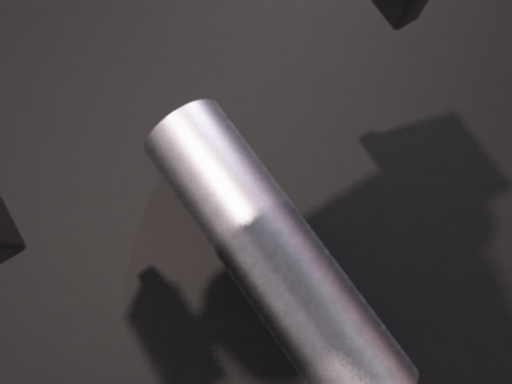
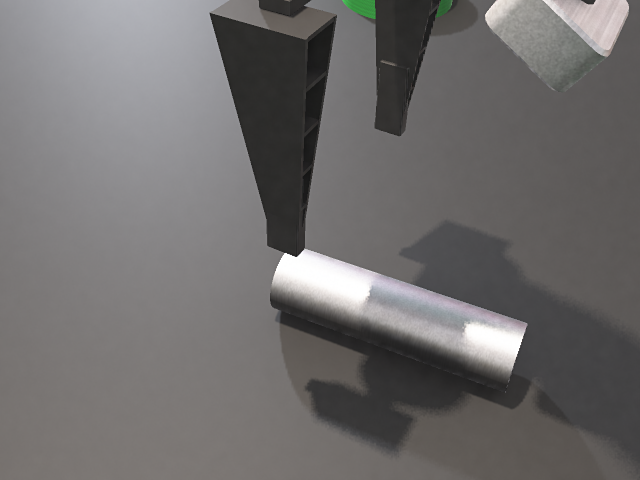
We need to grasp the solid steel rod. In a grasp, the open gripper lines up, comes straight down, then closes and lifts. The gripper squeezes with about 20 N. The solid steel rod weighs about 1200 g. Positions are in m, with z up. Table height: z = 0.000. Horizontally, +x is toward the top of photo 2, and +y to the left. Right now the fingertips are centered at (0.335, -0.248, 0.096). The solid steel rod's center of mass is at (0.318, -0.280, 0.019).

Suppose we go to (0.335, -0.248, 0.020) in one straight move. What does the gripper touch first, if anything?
Nothing
